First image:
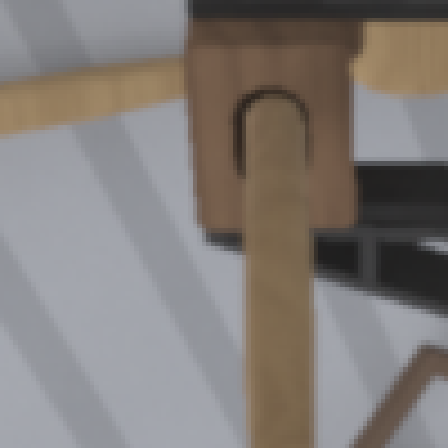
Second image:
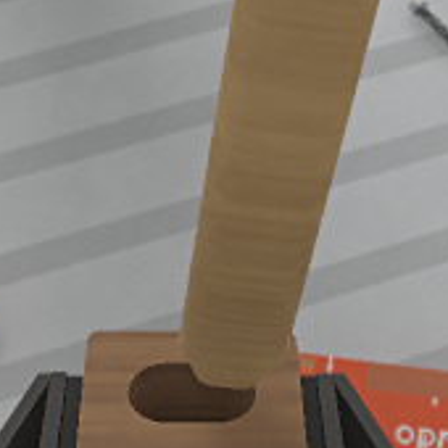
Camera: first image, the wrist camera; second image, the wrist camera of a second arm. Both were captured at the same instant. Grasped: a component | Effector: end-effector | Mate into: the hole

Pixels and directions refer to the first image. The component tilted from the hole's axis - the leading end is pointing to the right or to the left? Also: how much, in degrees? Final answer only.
Left, 1.5 deg
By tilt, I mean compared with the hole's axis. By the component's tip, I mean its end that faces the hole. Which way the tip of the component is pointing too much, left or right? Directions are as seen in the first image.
It points too much to the left.
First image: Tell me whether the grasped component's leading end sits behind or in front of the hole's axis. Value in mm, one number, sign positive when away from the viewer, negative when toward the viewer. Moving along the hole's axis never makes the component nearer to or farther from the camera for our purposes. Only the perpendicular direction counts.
-3.2
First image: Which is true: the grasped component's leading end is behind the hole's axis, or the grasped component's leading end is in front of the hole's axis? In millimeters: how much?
In front, 3.2 mm
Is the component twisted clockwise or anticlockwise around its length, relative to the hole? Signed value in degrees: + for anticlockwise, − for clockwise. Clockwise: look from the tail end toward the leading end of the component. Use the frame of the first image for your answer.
-2.7
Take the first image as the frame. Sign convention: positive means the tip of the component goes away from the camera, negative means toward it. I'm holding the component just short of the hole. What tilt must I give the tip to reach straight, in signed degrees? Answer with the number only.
-6.9
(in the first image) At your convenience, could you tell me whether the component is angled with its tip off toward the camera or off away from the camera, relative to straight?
Away
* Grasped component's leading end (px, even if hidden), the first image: [274, 127]
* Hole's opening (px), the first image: [271, 141]
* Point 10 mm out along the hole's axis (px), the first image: [269, 195]
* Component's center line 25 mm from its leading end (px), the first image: [277, 244]
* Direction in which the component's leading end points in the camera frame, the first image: [-0.05, -0.54, 0.84]
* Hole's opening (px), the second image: [191, 392]
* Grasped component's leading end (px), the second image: [226, 373]
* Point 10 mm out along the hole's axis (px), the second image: [192, 314]
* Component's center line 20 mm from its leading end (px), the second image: [261, 209]
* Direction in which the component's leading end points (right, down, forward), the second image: [-0.13, 0.72, 0.68]
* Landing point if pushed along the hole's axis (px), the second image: [225, 395]
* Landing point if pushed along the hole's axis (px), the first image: [274, 112]
